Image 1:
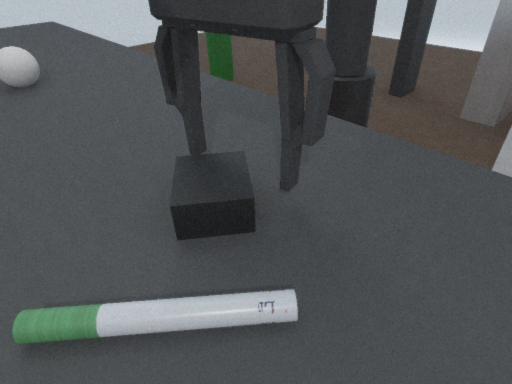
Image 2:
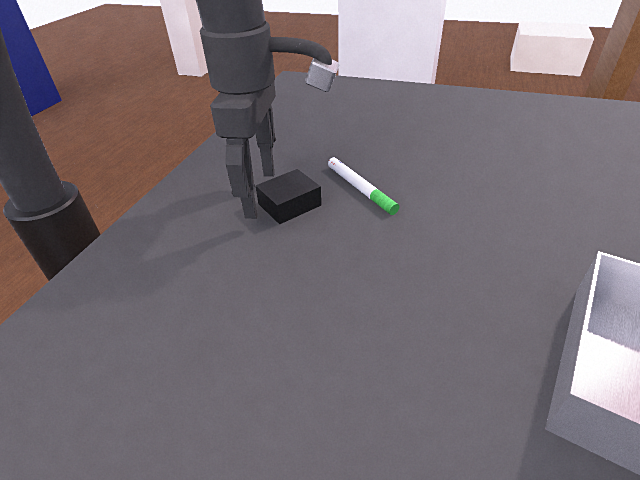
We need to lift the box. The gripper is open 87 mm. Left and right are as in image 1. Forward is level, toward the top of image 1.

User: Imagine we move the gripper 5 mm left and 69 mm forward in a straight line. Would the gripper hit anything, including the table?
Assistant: No
